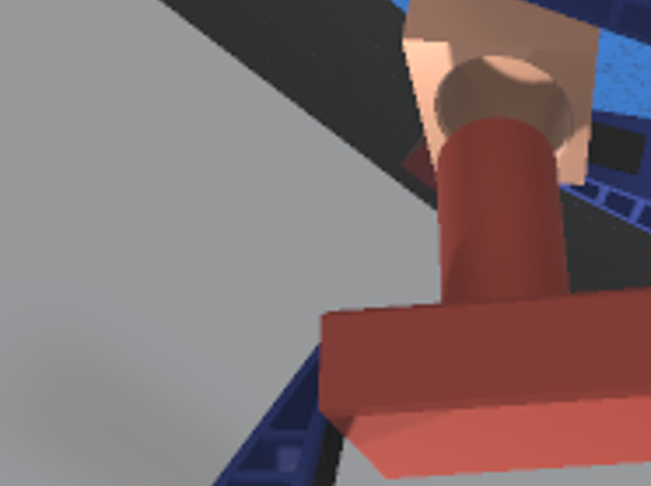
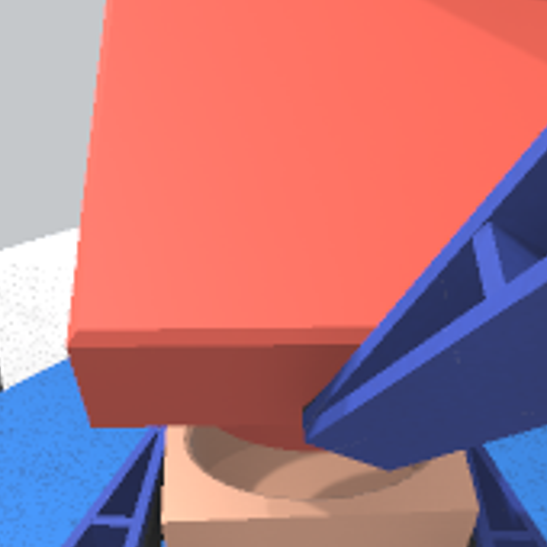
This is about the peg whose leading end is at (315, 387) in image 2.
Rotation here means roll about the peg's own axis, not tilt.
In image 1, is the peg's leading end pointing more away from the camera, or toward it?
away
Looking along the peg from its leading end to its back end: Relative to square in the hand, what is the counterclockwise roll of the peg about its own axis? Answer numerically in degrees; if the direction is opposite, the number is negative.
-2
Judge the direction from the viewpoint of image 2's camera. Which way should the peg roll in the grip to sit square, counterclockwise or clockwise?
clockwise
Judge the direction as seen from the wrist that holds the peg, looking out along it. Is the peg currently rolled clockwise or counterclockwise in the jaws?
counterclockwise
